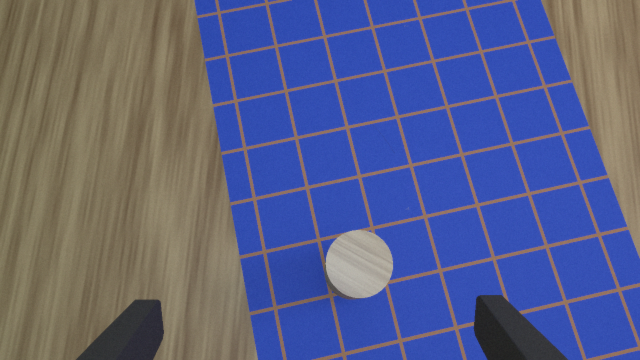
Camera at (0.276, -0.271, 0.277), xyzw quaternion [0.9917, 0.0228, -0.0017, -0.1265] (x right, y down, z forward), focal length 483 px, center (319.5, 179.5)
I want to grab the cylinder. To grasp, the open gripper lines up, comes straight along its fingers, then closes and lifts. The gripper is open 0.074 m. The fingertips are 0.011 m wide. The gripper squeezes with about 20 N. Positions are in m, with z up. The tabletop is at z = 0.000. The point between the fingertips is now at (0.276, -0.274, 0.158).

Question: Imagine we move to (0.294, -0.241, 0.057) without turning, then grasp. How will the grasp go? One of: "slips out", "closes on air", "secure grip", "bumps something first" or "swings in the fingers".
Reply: slips out
